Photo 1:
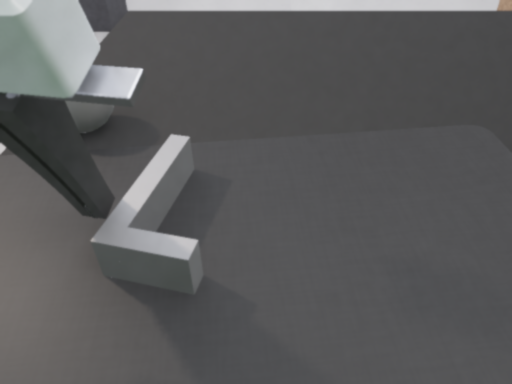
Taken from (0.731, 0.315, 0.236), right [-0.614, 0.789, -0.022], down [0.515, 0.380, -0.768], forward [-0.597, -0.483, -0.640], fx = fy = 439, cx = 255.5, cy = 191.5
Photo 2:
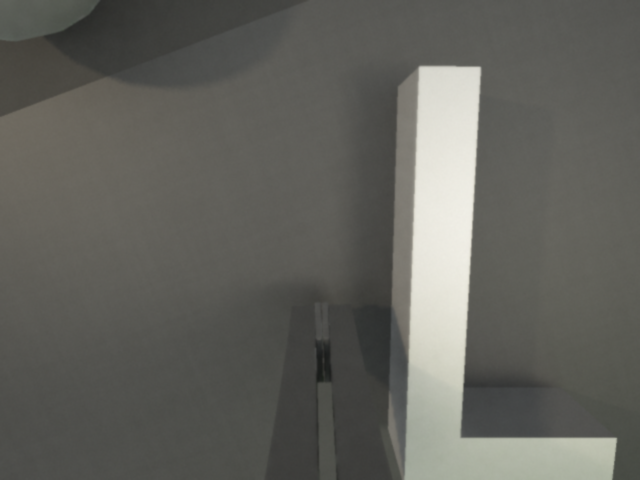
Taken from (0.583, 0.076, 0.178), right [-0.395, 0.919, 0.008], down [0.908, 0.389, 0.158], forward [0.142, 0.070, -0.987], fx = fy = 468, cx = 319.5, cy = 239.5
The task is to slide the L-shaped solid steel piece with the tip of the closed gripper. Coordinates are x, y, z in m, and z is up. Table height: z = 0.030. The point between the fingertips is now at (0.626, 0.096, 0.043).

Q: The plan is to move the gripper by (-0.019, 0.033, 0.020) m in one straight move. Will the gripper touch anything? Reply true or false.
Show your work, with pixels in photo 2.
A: Path of the gripper's tip: (322, 323) to (469, 332)
Height above the table: 0.013 m to 0.033 m
After 0.016 m, a finger hits the L-shaped solid steel piece at (409, 379).
Answer: true

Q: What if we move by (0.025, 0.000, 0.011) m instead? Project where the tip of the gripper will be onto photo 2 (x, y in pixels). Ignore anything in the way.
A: (288, 412)
